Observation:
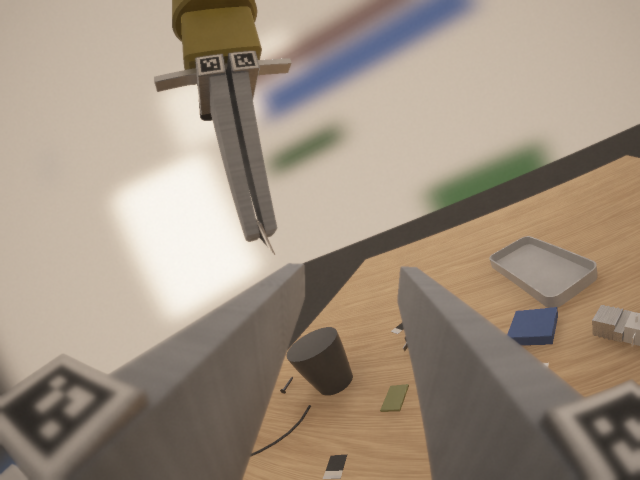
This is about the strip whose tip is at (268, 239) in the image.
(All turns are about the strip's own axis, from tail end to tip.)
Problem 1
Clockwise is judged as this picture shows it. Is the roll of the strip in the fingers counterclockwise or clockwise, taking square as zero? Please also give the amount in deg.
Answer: Counterclockwise, 13°

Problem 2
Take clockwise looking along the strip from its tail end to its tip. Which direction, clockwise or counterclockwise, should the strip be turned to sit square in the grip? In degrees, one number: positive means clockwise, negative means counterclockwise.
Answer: -13

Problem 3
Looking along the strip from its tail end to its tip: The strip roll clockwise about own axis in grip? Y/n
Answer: Yes

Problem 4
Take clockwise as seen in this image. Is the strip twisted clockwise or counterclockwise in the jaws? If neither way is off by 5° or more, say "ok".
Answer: Counterclockwise
